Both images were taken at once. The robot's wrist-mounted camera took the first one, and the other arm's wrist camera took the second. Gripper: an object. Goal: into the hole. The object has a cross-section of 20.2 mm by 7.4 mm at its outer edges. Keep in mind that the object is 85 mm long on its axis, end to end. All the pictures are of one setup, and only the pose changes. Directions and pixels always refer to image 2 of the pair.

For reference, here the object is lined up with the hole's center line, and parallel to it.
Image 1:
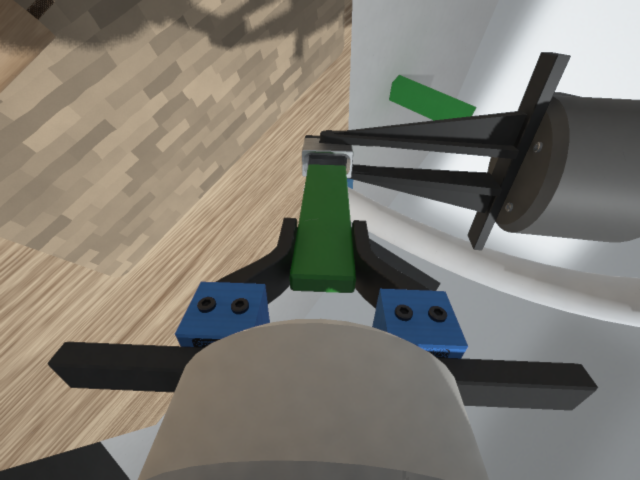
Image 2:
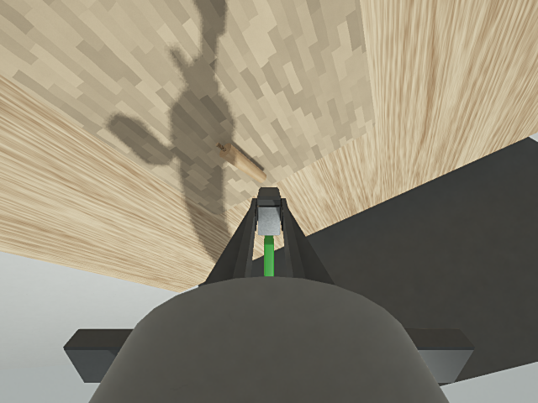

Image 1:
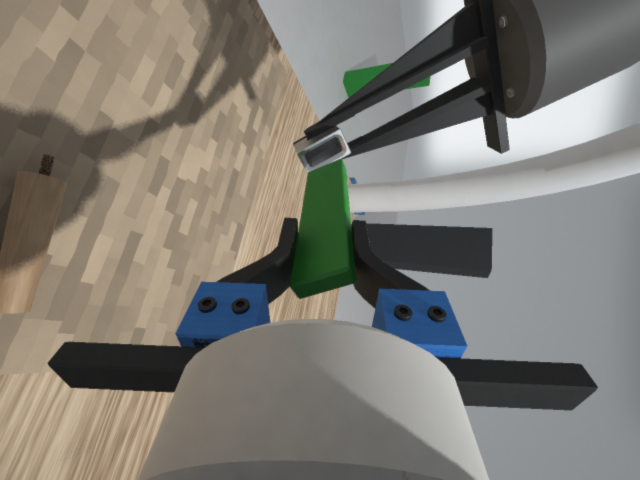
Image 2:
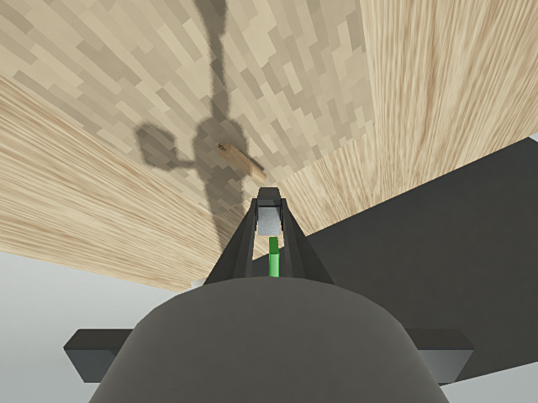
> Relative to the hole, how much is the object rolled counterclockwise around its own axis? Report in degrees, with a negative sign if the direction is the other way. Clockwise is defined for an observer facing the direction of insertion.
-2
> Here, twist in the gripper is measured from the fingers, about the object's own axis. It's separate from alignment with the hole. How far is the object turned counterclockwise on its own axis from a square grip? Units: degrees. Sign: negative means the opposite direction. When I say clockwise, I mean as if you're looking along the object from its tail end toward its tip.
26
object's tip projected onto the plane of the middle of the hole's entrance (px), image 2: (274, 225)
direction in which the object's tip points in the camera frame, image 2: [-0.01, -0.86, -0.51]

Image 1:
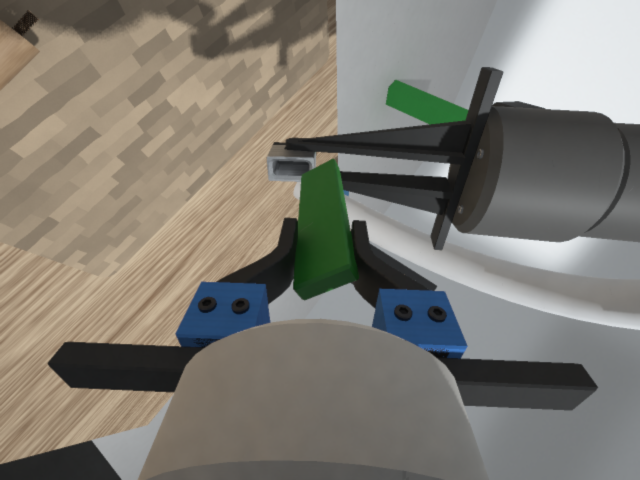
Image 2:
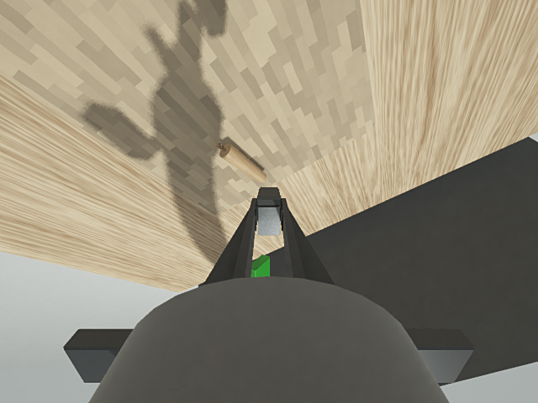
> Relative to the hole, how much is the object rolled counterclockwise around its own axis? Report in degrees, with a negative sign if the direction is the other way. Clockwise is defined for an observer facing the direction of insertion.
30
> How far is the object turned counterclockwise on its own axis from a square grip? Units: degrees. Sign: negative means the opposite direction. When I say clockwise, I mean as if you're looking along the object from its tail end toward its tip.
30
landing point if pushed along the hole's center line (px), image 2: (258, 238)
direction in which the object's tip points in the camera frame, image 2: [0.00, -0.97, -0.25]

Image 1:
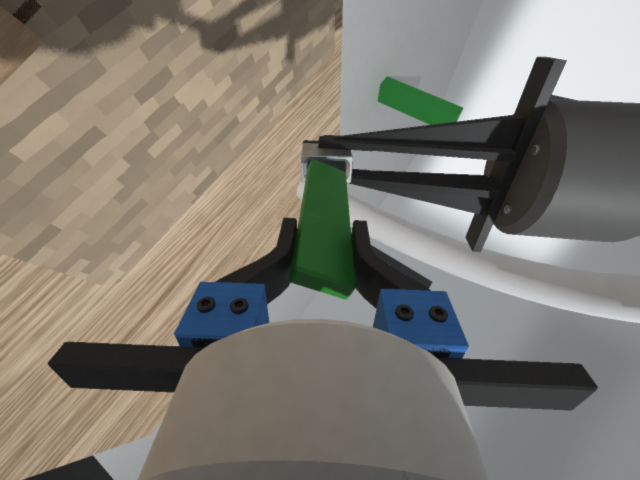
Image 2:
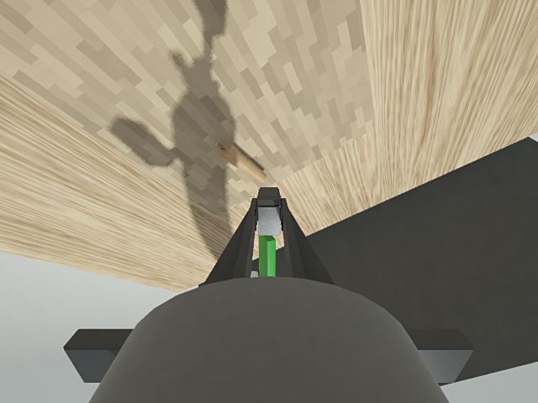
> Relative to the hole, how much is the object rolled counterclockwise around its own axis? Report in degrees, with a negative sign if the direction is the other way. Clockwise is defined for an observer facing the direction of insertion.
-21
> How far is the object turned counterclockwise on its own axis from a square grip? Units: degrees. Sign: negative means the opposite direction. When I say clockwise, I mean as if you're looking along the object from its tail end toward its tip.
-21
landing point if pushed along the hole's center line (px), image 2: (266, 226)
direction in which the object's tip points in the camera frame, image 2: [-0.01, -0.94, -0.34]

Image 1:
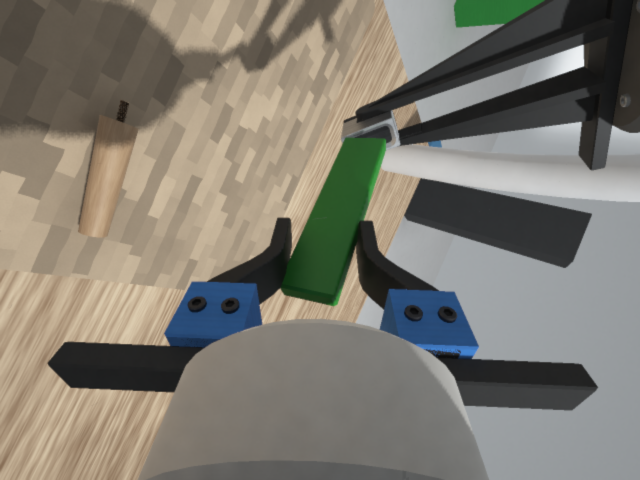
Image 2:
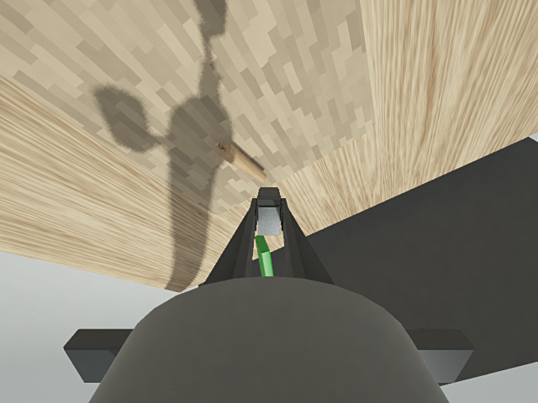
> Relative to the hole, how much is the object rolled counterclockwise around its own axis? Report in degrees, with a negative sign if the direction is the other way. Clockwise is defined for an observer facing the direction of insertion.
-16
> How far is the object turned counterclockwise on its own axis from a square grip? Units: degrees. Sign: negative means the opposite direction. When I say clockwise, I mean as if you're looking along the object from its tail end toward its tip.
12
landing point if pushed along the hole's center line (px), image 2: (261, 226)
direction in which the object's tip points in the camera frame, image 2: [-0.10, -0.83, -0.55]

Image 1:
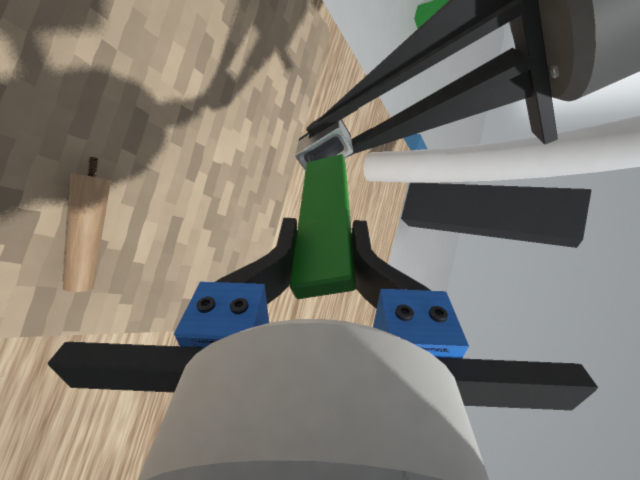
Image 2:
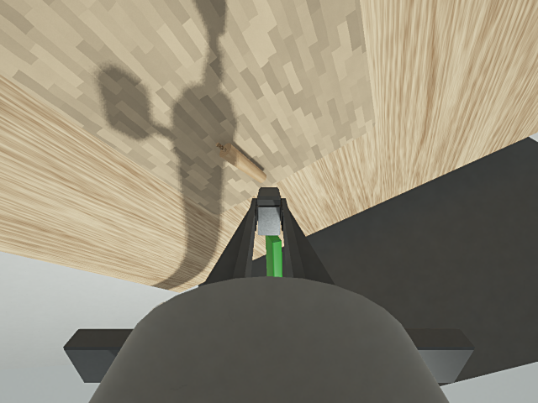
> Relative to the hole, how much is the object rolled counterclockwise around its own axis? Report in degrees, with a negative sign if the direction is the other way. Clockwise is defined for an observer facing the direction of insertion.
-17
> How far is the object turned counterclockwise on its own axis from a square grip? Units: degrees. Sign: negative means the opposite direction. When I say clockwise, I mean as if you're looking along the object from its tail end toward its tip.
17
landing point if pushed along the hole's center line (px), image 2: (272, 226)
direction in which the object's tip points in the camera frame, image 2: [-0.03, -0.95, -0.32]
